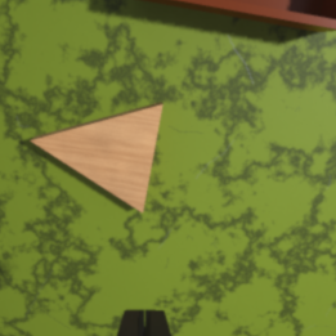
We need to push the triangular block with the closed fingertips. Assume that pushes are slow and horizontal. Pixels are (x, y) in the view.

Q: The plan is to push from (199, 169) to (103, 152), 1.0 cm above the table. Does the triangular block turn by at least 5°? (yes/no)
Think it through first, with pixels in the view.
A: In the view, it goes mostly left.
The center of mass is at (113, 152).
The push's line passes through the center of mass.
Pushing left, through the center of mass, slides it with almost no turn.
Answer: no
